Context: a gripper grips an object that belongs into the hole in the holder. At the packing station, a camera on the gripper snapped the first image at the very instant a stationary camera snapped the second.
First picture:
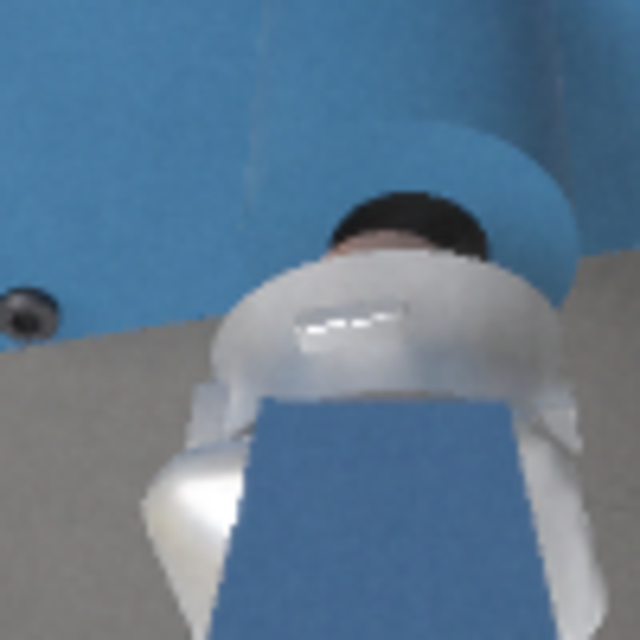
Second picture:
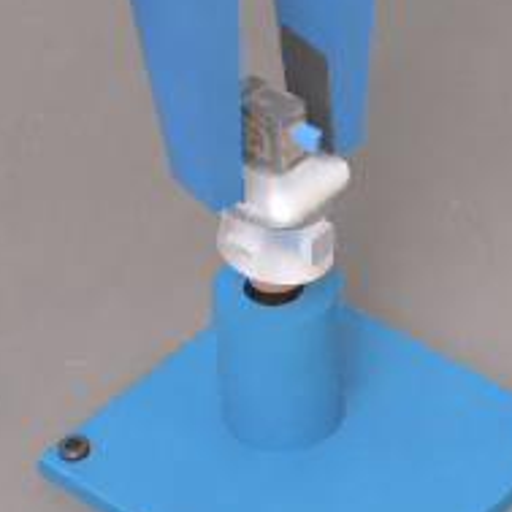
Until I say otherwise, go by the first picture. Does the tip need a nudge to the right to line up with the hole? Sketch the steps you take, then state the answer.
Tip at (388, 288), hole at (409, 254)
Gap along the axis ≈ 4.1 mm
Pushed straight in, it lands at (389, 251)
Its miss has a component of 20.1 px to the left
Scale that way ≈ 13.12 px/mm
Offset = 20.1 / 13.12 = 1.5 mm
So: yes
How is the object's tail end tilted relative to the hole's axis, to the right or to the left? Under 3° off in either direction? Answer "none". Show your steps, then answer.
Tip at (388, 288)
10 mm back along its center line: (384, 383)
If it were straight, that would be at (387, 384)
The difference has a component of 3.1 px to the left
At about 14.17 px/mm, that's 3.1 / 14.17 = 0.2 mm
Its tail end leans asin(0.2 / 10) = 1° that way, so its tip points to the right
So: none
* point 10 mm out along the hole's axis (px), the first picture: (409, 345)
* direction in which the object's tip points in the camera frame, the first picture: [0.06, -0.58, 0.81]
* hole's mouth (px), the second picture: (274, 285)
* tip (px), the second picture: (276, 273)
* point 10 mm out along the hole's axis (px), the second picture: (271, 246)
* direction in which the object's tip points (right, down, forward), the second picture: [0.02, 0.82, 0.57]
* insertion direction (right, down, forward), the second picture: [0.02, 0.84, 0.55]
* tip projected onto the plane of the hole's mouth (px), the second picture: (278, 289)
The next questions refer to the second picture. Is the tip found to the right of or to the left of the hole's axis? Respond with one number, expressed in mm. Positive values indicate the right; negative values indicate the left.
0.6
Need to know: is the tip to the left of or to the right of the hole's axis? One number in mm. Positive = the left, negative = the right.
-0.6
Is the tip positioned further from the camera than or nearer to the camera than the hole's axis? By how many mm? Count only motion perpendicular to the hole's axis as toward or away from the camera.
1.4 mm nearer
